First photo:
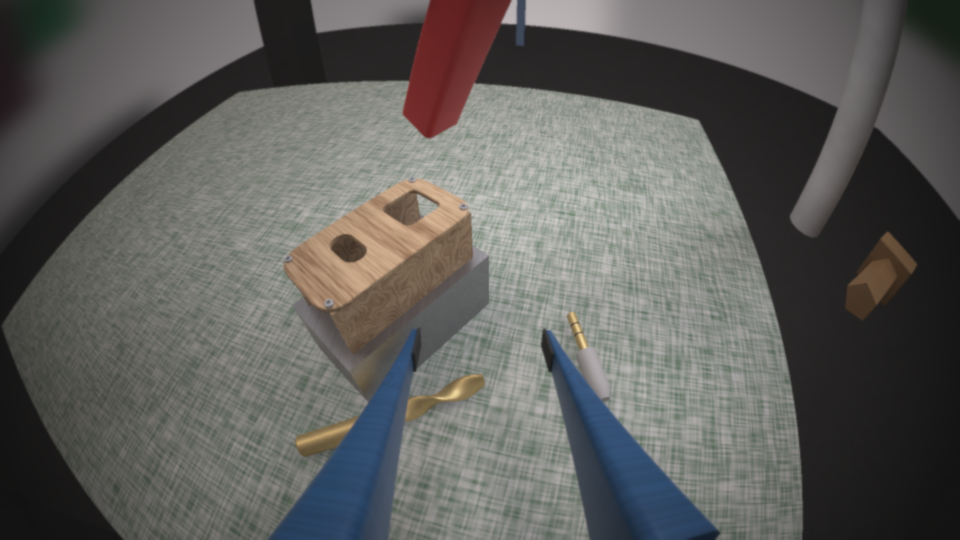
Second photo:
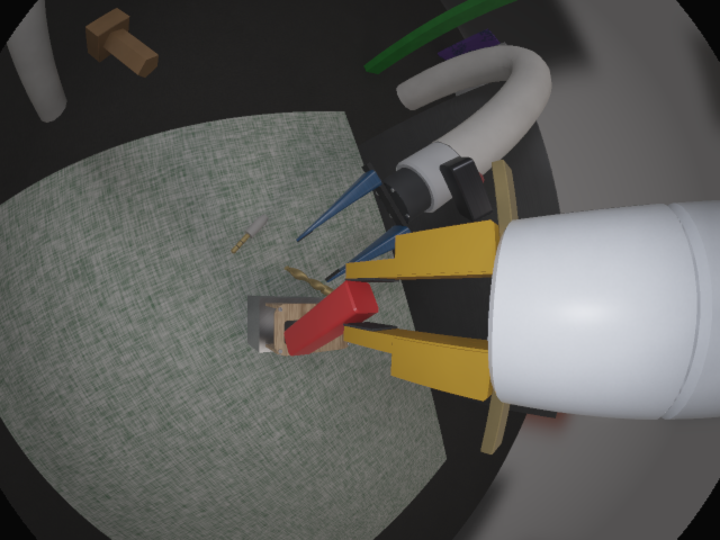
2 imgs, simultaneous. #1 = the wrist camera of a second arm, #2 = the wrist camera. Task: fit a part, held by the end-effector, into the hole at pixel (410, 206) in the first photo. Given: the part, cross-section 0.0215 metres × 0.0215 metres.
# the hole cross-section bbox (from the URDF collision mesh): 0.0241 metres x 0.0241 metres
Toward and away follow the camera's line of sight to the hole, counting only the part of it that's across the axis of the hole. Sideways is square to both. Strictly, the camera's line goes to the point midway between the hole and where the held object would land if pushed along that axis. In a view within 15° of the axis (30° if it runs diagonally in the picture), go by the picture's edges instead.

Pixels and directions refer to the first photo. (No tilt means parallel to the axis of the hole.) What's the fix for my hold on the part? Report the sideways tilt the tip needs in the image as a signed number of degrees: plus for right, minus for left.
14°
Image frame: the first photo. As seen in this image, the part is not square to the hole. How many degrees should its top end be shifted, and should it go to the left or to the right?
14 degrees, to the left
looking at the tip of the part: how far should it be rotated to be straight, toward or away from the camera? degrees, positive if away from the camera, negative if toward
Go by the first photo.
-27°
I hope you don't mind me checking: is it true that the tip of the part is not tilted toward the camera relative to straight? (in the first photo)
Yes
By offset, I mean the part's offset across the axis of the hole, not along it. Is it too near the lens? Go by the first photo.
No
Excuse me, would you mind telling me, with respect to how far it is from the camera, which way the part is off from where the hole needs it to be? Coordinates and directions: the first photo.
Too far from the camera
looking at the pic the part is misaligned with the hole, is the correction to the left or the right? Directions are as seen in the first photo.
to the left
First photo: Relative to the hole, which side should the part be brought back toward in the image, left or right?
Left
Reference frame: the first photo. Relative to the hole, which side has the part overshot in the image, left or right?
Right
